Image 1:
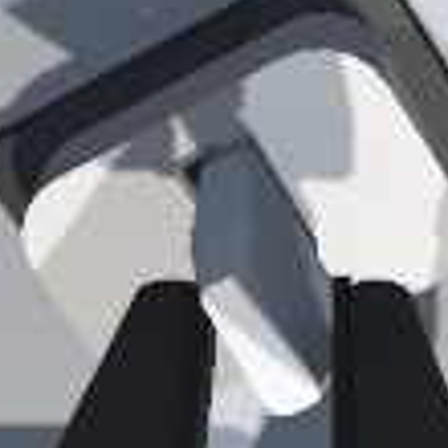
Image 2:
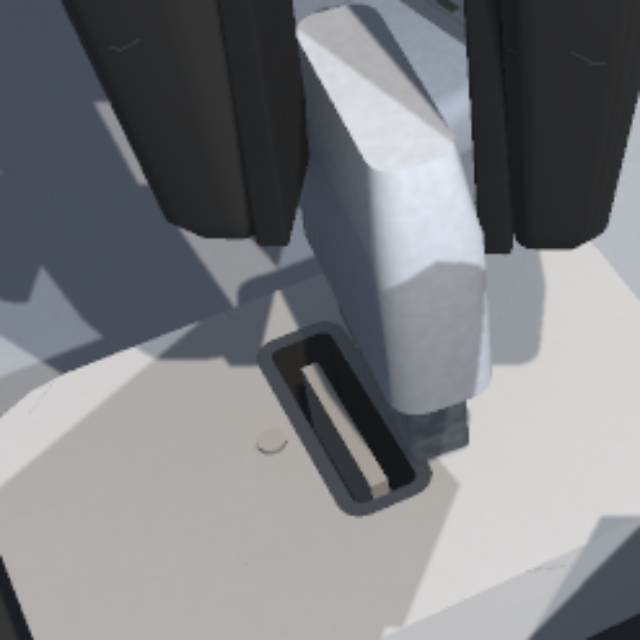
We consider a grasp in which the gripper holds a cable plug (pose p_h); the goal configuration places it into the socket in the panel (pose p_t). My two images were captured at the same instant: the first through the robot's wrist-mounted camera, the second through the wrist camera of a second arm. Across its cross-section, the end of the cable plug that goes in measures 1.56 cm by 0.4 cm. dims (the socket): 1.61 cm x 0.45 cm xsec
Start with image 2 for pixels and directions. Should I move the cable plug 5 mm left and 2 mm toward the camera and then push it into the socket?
Not yet. Tilt the cable plug's back end 2° left and 2° away from the camera, pivoting on its tip. Twist it 4° counterclockwise, as seen from its back end. Then make that move, and push it straight in.
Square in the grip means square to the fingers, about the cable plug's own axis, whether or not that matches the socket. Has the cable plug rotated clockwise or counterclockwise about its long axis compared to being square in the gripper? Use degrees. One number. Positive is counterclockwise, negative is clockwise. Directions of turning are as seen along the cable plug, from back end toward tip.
28
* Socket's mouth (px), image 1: x=236, y=215
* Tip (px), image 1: x=270, y=194
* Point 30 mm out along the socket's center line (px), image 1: x=203, y=387
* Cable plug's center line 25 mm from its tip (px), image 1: x=261, y=337
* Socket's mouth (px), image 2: x=341, y=414
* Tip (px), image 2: x=402, y=376
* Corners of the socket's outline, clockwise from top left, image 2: x=268, y=353, x=327, y=329, x=420, y=479, x=356, y=507
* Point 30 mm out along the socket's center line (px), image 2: x=273, y=68
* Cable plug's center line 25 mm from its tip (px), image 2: x=374, y=101
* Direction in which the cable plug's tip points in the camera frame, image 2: [0.00, 0.76, 0.66]
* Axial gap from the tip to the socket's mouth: 1 mm
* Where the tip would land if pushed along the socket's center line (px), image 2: x=403, y=381
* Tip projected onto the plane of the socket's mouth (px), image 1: x=270, y=191
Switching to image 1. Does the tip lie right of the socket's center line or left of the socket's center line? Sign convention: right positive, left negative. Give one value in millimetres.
3
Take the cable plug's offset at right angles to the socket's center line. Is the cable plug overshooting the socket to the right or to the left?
right
